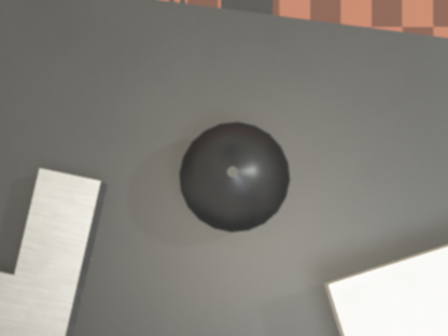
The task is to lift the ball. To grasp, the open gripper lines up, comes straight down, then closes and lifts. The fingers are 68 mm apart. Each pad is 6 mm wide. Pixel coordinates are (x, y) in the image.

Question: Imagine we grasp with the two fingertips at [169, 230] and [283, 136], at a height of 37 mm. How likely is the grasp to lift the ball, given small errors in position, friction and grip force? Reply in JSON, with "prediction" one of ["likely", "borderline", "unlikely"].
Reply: {"prediction": "borderline"}
